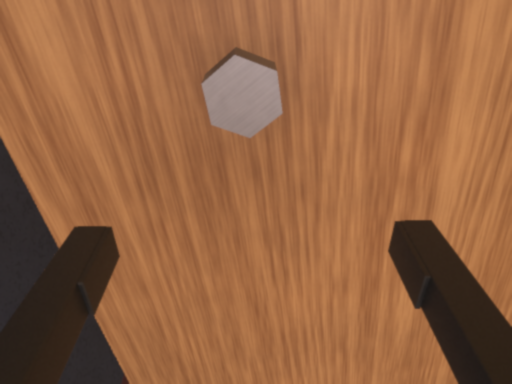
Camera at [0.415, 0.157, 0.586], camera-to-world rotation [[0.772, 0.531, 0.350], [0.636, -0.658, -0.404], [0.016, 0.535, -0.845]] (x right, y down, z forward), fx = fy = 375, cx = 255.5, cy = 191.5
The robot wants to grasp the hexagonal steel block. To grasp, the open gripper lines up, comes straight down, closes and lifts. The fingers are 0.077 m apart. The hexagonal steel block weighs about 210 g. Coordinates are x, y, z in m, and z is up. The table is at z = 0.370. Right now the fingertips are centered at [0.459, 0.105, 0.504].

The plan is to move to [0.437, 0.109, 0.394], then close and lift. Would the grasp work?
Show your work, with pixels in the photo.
Open fingertips: [146, 74] and [299, 72]
Their height above the table: 0.024 m
Way in: clear.
Between the pads: nothing. They close 0.004 m short of it.
Answer: No.
